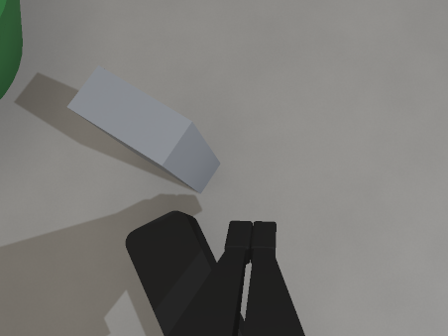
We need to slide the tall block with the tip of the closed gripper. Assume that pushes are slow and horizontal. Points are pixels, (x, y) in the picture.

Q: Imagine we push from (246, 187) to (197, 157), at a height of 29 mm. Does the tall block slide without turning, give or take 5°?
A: Yes.
